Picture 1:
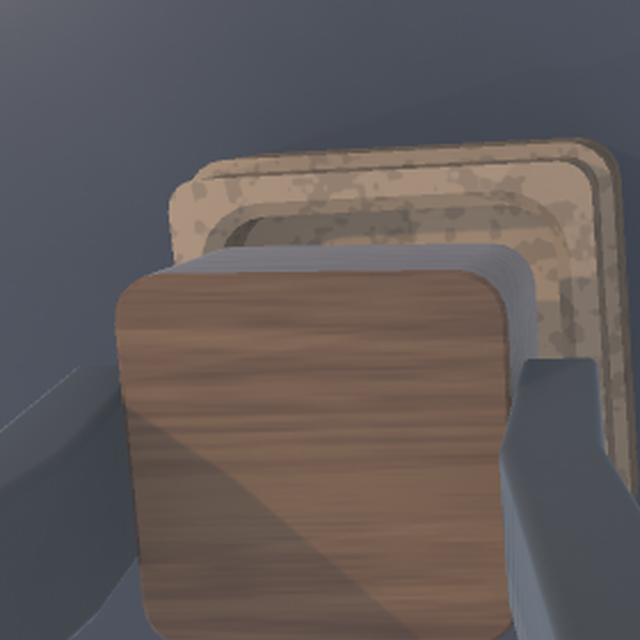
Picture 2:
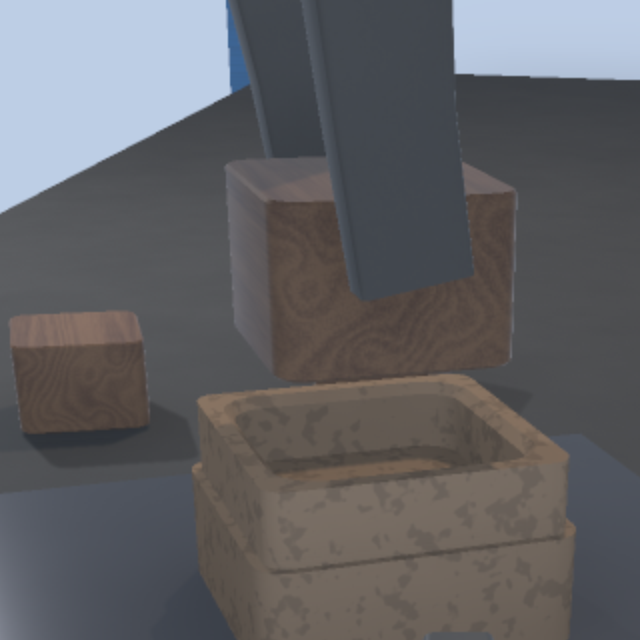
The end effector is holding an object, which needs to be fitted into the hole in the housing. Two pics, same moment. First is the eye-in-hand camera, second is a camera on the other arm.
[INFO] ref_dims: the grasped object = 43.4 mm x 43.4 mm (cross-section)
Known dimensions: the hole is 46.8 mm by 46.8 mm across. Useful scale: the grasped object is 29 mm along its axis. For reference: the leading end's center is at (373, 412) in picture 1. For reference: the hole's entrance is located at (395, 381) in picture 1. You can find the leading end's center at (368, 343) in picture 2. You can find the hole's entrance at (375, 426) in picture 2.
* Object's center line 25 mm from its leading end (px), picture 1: (329, 456)
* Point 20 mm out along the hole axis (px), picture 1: (365, 409)
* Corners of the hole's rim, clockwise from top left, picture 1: (209, 220), (551, 203), (574, 535), (248, 549)
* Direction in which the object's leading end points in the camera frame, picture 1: [0.02, -0.23, 0.97]
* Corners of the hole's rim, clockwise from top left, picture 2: (226, 401), (448, 381), (537, 453), (287, 480)
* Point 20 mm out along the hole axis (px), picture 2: (374, 321)
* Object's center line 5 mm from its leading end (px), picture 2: (368, 316)
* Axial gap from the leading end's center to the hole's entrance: 16.0 mm
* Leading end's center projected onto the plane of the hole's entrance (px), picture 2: (369, 427)
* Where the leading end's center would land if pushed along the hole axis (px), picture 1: (397, 389)
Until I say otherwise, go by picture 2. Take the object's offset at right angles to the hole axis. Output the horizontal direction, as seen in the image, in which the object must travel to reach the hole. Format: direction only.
right
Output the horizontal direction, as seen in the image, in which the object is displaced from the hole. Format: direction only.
left
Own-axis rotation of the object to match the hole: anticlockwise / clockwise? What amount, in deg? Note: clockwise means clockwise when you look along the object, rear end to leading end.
Anticlockwise, 2 degrees
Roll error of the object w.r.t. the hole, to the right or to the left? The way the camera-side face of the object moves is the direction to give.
Left
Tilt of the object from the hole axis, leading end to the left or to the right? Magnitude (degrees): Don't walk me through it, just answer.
0 degrees
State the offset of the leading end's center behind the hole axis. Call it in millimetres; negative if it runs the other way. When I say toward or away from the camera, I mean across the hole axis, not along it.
-0.4
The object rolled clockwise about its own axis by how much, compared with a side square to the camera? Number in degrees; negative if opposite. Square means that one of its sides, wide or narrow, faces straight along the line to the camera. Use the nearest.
-15
